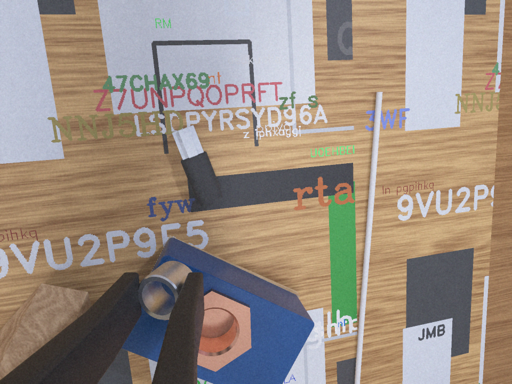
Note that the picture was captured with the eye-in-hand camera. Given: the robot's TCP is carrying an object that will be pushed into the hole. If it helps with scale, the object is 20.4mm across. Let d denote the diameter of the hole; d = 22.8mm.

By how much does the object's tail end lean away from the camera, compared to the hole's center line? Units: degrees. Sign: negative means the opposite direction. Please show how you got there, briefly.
Leading end at (176, 282)
10 mm back along its center line: (164, 292)
If it were straight, that would be at (174, 291)
The difference has a component of 2.4 px farther from the camera
At about 2.26 px/mm, that's 2.4 / 2.26 = 1.1 mm
Its tail end leans asin(1.1 / 10) = 6° that way, so its leading end points closer to the camera
Final answer: 6

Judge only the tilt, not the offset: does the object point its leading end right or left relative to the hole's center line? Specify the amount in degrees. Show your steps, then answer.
Leading end at (176, 282)
10 mm back along its center line: (164, 292)
If it were straight, that would be at (174, 291)
The difference has a component of 9.8 px left
At about 2.42 px/mm, that's 9.8 / 2.42 = 4.0 mm
Its tail end leans asin(4.0 / 10) = 24° that way, so its leading end points right
Final answer: 24 degrees right

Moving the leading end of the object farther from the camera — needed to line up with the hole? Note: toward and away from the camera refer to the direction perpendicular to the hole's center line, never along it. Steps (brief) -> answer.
Leading end at (176, 282), hole at (213, 332)
Gap along the axis ≈ 5.9 mm
Pushed straight in, it lands at (176, 277)
Its miss has a component of 55.4 px closer to the camera
Scale that way ≈ 2.0 px/mm
Offset = 55.4 / 2.0 = 27.7 mm
Final answer: yes

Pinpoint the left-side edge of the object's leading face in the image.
(155, 277)

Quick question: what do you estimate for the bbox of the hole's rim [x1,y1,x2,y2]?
[190, 309, 237, 354]

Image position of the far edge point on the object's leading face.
(176, 302)

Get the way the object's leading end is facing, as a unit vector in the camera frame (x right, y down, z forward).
[0.26, -0.21, 0.94]

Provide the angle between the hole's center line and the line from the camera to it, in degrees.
29
